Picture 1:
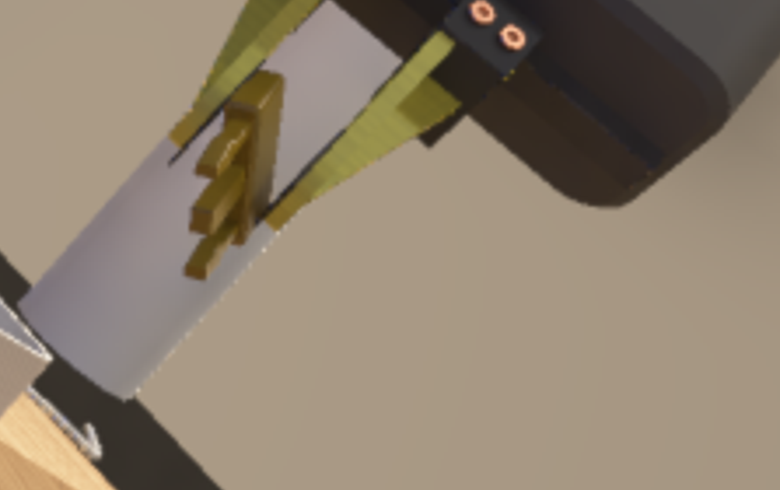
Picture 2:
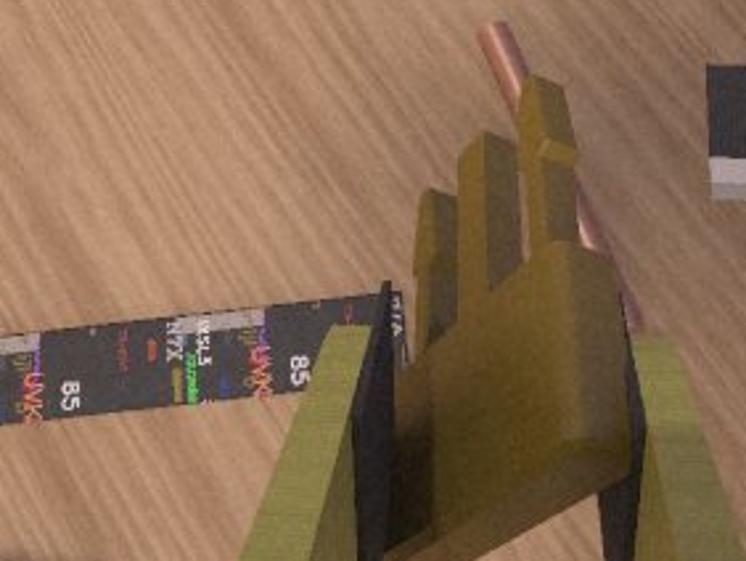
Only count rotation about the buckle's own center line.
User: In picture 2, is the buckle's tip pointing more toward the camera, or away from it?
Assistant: Away
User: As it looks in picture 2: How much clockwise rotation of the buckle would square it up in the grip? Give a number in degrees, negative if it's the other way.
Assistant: -32
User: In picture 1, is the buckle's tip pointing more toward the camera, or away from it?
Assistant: Toward
